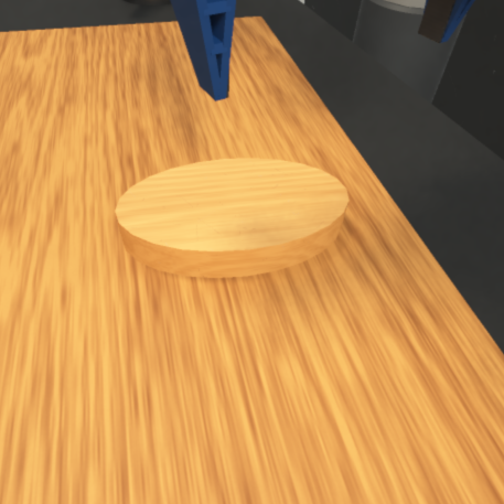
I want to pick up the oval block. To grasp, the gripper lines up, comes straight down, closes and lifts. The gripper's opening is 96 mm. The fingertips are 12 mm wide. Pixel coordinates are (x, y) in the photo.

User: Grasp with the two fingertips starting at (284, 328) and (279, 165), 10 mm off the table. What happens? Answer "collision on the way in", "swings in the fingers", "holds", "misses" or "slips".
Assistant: holds
